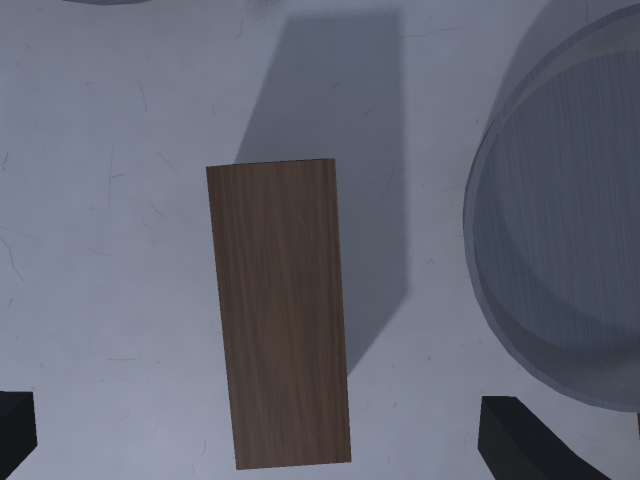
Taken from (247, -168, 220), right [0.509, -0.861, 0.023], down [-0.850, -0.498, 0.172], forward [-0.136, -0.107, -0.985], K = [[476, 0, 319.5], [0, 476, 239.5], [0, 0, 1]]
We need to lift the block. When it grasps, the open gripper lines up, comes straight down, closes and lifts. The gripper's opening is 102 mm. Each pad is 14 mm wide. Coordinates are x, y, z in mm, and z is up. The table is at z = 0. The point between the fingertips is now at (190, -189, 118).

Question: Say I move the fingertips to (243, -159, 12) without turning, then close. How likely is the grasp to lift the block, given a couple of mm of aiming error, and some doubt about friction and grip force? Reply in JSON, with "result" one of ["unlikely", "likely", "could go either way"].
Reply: {"result": "could go either way"}

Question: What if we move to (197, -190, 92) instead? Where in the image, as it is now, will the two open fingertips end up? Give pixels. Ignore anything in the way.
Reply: (102, 349) and (463, 354)
